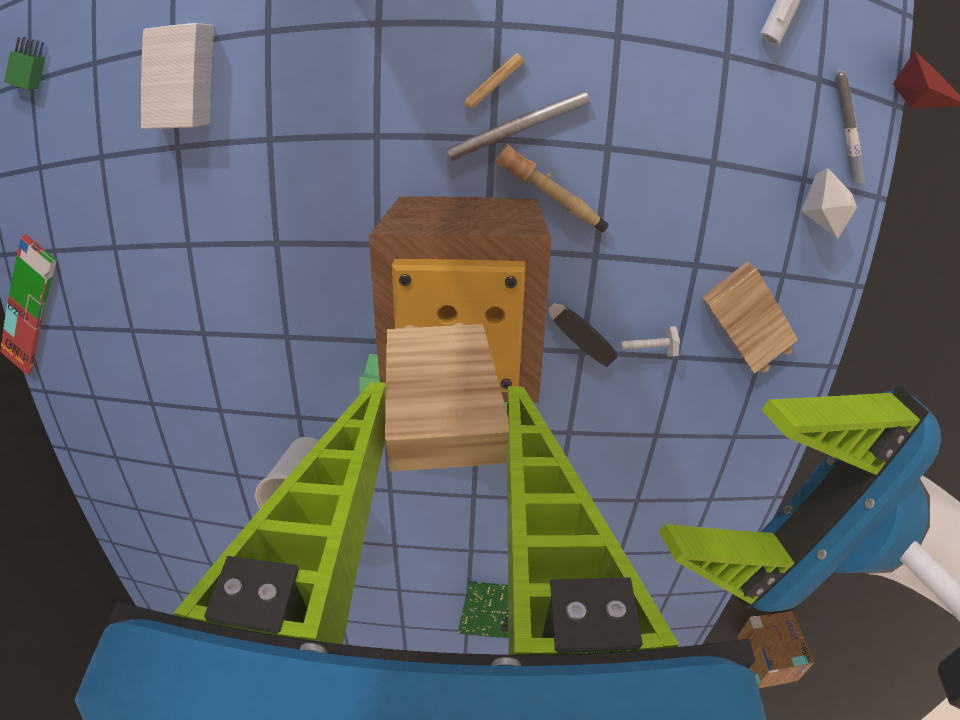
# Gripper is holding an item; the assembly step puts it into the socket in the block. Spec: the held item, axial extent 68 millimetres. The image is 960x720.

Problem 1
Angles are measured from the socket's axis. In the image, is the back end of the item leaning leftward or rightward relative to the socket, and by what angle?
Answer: Rightward, 10°
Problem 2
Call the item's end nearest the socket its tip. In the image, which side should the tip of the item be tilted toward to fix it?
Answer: Right
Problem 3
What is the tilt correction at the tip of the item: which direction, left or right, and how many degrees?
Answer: Right, 10°
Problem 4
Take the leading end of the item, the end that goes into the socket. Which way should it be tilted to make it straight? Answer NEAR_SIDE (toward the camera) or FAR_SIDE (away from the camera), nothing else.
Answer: FAR_SIDE
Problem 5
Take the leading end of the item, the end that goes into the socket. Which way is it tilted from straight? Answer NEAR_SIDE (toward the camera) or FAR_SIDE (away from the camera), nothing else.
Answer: NEAR_SIDE
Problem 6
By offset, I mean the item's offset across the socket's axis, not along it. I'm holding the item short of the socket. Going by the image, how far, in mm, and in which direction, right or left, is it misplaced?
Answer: 13.3 mm, left
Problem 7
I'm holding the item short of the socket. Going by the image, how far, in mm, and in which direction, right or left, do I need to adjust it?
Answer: 13.3 mm, right
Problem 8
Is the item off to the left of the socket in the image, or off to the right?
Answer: It's off to the left.
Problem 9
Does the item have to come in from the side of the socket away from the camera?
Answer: Yes
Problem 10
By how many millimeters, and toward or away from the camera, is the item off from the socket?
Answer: 4.4 mm away from the camera.
